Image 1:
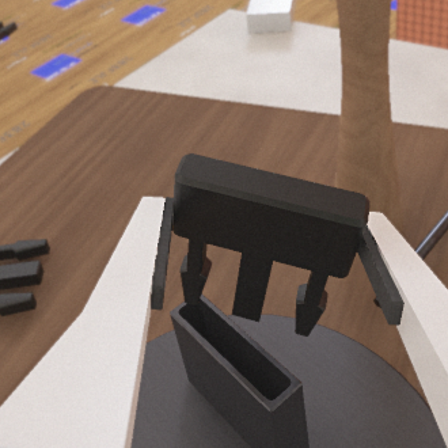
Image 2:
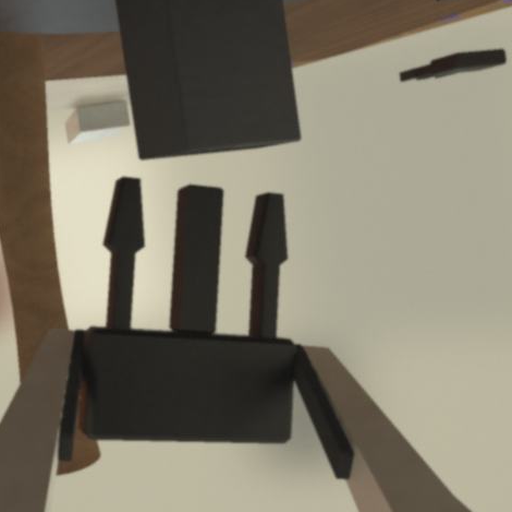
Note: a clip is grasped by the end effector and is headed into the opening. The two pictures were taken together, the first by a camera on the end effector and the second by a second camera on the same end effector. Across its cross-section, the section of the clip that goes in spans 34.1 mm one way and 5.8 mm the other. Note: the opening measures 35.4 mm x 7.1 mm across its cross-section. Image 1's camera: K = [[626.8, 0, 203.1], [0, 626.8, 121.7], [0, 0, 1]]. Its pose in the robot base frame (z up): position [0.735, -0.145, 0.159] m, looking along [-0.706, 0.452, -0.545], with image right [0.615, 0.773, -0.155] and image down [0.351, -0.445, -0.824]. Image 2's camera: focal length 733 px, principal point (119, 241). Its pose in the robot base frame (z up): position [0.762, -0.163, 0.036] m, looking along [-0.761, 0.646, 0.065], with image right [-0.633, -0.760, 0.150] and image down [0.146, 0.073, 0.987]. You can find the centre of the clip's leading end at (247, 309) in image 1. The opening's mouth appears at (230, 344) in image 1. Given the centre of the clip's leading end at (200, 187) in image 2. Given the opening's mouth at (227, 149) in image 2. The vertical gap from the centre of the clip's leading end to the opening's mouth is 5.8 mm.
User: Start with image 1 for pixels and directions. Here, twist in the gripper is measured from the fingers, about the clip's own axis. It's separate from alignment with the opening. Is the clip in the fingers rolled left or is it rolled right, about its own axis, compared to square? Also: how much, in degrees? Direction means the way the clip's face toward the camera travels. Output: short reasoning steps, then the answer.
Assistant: Across its leading end, its midline runs from (187, 292) to (310, 326)
Square in the fingers, that would run from (184, 305) to (310, 313)
So it's rolled about 13° left
Final answer: left, 13°
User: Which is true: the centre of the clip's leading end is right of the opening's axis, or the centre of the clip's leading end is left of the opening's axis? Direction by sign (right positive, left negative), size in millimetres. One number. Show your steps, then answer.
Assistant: Leading end at (247, 309), opening at (230, 344)
Gap along the axis ≈ 5.8 mm
Pushed straight in, it lands at (250, 324)
Its miss has a component of 23.0 px right
Scale that way ≈ 4.09 px/mm
Offset = 23.0 / 4.09 = 5.6 mm
Final answer: 5.6
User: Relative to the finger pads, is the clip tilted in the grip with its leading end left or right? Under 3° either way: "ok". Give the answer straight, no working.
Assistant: ok
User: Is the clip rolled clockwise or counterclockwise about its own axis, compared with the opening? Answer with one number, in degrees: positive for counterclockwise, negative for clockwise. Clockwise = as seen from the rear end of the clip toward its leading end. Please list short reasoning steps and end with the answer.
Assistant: Across its leading end, its midline runs from (187, 292) to (310, 326)
Matched to the opening, that would run from (207, 266) to (292, 357)
So it's rolled about 36° counterclockwise
Final answer: 36
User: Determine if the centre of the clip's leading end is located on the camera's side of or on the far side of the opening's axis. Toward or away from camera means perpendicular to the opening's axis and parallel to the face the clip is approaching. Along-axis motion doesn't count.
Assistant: far side
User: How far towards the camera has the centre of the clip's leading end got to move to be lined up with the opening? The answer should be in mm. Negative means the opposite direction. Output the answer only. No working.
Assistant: 4.5
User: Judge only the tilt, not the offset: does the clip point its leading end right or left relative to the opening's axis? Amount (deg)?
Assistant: left, 11°
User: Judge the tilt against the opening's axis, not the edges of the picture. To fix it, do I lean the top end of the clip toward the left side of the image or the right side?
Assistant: Left side
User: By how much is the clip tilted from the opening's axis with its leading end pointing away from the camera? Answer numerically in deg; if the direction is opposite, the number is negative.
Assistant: 10
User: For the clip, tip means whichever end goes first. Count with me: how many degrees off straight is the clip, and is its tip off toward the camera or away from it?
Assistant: 10 degrees, away from the camera.
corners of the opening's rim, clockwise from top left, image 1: (176, 311), (197, 295), (293, 382), (270, 403)
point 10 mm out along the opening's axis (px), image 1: (225, 317)
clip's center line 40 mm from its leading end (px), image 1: (268, 201)
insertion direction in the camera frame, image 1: [0.16, 0.82, 0.54]
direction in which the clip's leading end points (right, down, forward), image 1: [-0.06, 0.74, 0.67]
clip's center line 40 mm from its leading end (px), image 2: (187, 411)
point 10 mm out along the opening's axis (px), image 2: (235, 207)
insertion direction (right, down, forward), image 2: [-0.15, -0.99, -0.06]
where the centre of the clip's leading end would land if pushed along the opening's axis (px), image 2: (196, 155)
